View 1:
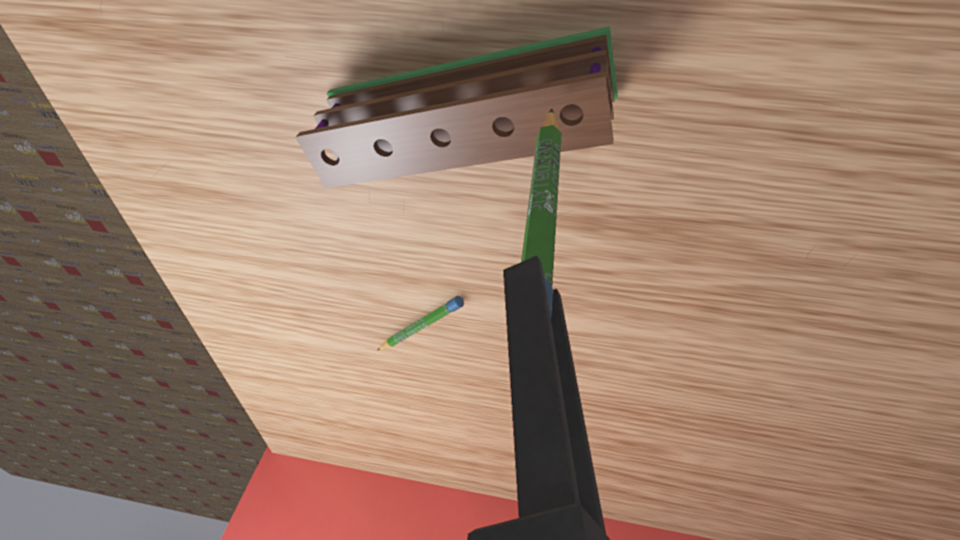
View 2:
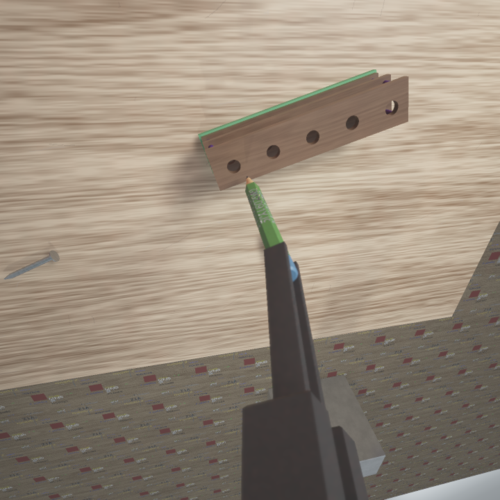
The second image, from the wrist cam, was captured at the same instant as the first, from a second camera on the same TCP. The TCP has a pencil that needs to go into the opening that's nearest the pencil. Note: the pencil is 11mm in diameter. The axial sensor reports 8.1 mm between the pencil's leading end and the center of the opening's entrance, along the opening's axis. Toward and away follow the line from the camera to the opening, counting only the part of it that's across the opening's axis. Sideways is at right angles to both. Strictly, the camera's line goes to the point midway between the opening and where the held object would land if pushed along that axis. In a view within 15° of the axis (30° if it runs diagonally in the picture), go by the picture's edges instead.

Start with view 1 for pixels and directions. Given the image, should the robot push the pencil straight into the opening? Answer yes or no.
No. Swing the pencil's tail end 3 degrees left, pivoting on its leading end. Move the pencil 9.6 mm right and 6.0 mm away from the camera. Then slide it straight in.

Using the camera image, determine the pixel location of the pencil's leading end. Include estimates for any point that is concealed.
[551, 109]

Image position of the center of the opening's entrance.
[571, 115]

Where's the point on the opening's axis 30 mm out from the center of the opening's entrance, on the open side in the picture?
[567, 148]

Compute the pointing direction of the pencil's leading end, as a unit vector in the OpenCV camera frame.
[0.14, -0.69, 0.71]

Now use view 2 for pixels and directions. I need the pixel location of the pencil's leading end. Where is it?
[247, 176]

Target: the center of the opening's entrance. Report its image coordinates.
[233, 166]

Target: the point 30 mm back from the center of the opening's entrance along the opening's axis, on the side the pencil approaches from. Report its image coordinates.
[240, 179]

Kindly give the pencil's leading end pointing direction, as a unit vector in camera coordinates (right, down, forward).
[-0.15, -0.56, 0.81]

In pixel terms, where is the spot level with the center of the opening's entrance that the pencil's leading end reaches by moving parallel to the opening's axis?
[245, 173]

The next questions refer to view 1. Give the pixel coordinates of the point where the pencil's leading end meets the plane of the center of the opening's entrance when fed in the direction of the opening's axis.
[553, 101]

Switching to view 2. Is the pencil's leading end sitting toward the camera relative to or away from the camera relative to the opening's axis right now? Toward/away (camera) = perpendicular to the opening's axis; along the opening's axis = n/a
away

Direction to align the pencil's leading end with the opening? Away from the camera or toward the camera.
toward
